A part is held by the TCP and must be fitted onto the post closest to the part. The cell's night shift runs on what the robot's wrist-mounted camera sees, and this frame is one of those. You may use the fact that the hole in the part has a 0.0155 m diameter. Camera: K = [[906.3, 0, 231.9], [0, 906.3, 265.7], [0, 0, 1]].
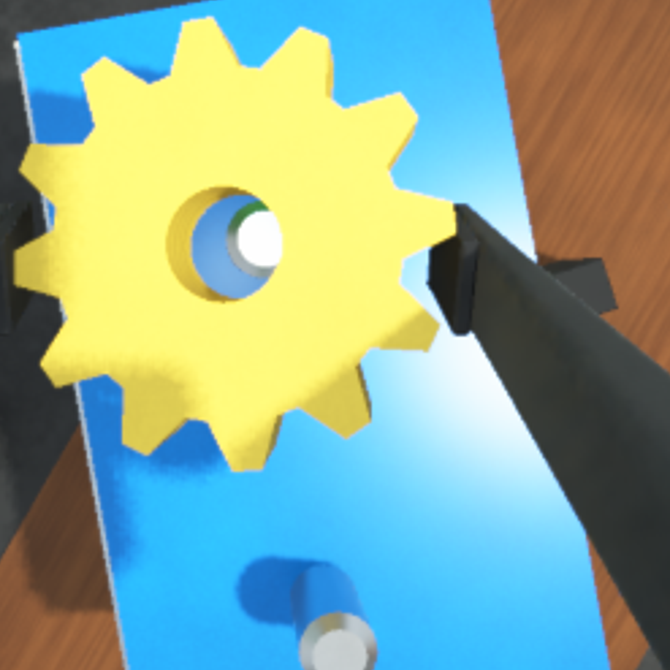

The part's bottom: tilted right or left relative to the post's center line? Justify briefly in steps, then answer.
Bottom at [241, 246]
10 mm back along its center line: [230, 245]
If it were straight, that would be at [242, 244]
The difference has a component of 11.5 px left
At about 7.21 px/mm, that's 11.5 / 7.21 = 1.6 mm
Its top leans asin(1.6 / 10) = 9° that way, so its bottom points right
Answer: Right

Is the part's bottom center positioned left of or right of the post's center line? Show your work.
Bottom at [241, 246], post at [265, 238]
Gap along the axis ≈ 5.9 mm
Pushed straight on, it lands at [241, 247]
Its miss has a component of 24.6 px left
Scale that way ≈ 6.4 px/mm
Offset = 24.6 / 6.4 = 3.8 mm
Answer: Left

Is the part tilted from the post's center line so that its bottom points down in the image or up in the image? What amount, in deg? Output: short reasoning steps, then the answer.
Bottom at [241, 246]
10 mm back along its center line: [230, 245]
If it were straight, that would be at [242, 244]
The difference has a component of 0.8 px down in the image
At about 7.21 px/mm, that's 0.8 / 7.21 = 0.1 mm
Its top leans asin(0.1 / 10) = 1° that way, so its bottom points up in the image
Answer: Up, 1 deg

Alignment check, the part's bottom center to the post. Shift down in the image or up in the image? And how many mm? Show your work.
Bottom at [241, 246], post at [265, 238]
Gap along the axis ≈ 5.9 mm
Pushed straight on, it lands at [241, 247]
Its miss has a component of 9.4 px down in the image
Scale that way ≈ 6.4 px/mm
Offset = 9.4 / 6.4 = 1.5 mm
Answer: Up, 1.5 mm
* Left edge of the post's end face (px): [238, 238]
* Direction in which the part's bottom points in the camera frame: [0.16, 0.00, 0.99]
